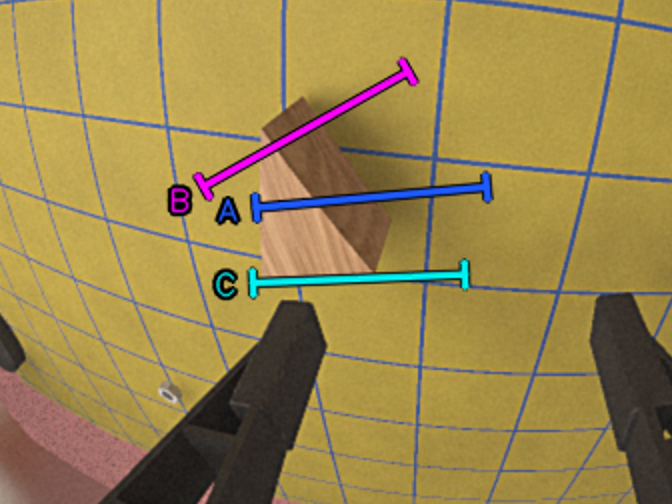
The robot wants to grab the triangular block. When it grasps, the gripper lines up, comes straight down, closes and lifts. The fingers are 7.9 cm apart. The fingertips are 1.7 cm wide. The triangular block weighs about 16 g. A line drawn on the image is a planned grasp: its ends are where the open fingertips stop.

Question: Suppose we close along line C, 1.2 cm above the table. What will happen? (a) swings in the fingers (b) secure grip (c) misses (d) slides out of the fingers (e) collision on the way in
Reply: c
